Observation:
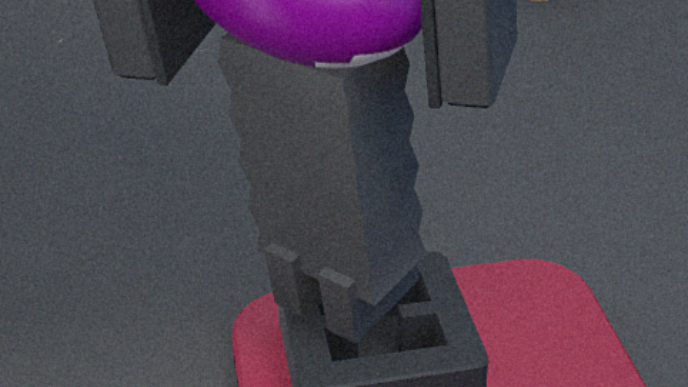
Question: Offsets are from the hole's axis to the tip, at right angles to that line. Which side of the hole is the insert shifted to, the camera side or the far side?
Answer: The far side, 0.7 mm.

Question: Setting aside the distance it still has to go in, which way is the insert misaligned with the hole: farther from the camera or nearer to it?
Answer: Farther

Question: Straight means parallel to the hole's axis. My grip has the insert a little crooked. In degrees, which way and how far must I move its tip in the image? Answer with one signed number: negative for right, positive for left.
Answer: 6°

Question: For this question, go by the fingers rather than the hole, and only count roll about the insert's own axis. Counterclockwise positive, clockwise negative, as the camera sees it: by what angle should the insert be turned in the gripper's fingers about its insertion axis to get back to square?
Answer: 21°

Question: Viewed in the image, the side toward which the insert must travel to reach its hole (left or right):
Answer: Right

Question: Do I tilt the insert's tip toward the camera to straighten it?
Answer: Yes.

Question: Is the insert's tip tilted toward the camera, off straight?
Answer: No.

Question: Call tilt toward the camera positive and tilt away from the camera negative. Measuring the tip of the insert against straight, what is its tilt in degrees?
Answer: -3°

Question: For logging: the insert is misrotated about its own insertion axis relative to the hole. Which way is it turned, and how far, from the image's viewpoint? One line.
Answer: counterclockwise 40 degrees

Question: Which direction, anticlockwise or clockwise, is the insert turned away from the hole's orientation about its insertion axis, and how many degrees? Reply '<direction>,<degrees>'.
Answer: anticlockwise,40

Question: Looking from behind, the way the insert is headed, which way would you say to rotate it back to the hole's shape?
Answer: Clockwise.
